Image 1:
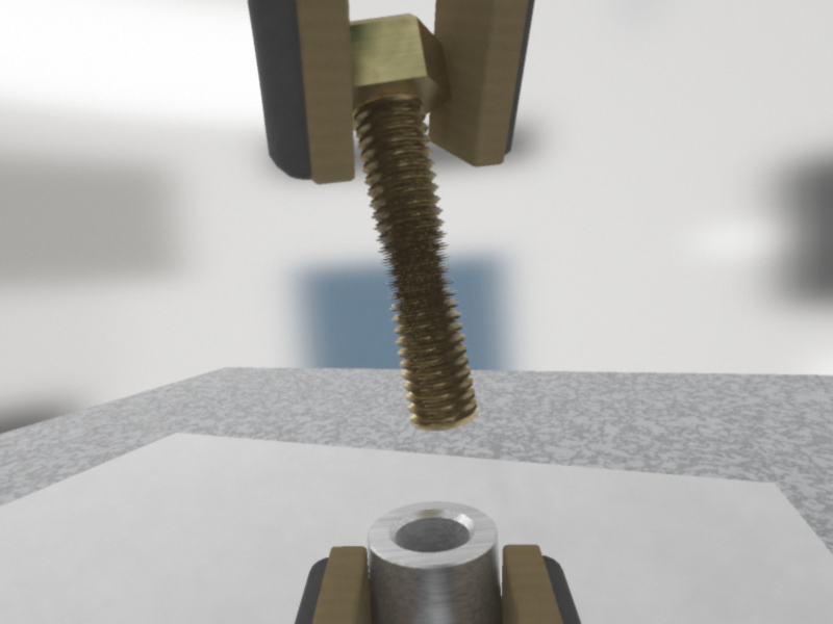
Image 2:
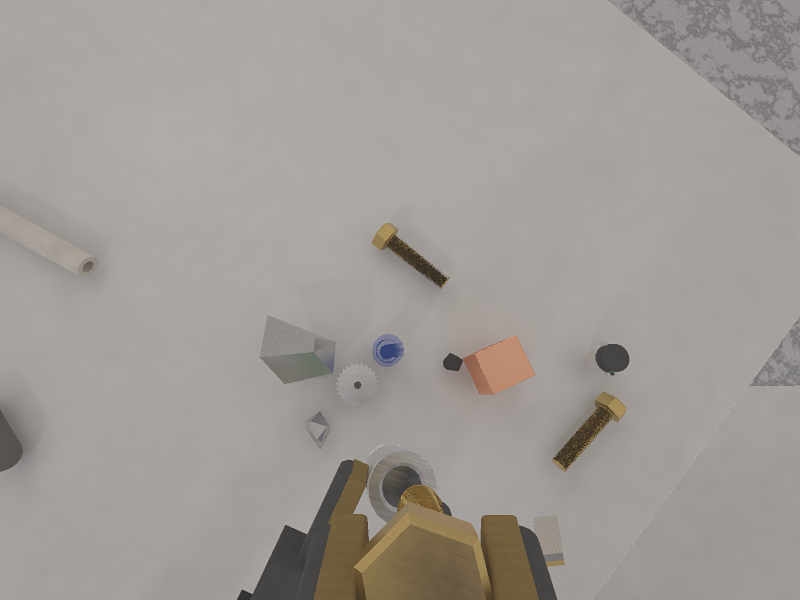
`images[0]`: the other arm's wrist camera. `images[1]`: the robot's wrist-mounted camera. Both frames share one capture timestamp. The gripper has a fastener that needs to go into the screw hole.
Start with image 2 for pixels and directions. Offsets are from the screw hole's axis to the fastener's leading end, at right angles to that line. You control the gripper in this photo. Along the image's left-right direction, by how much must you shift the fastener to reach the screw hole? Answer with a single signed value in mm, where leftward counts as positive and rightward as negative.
+3.4 mm

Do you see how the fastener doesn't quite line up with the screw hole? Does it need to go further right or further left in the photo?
It needs to go further left.

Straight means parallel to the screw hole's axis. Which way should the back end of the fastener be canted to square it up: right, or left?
It should be canted right.

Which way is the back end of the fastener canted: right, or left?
It's canted left.

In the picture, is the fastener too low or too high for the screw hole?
It's too low in the picture.

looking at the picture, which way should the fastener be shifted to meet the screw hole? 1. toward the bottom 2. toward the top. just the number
2
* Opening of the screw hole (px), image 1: (431, 528)
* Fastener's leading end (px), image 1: (444, 418)
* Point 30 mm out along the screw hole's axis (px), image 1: (424, 399)
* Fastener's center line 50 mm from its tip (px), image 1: (404, 198)
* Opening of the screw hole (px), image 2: (402, 487)
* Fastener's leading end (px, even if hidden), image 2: (419, 506)
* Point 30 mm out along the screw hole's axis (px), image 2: (412, 499)
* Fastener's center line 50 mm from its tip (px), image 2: (422, 546)
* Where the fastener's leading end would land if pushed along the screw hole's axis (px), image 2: (410, 495)
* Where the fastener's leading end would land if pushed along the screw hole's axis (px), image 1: (451, 531)

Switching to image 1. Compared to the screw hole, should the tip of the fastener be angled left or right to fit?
Left.

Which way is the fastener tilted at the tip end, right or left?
Right
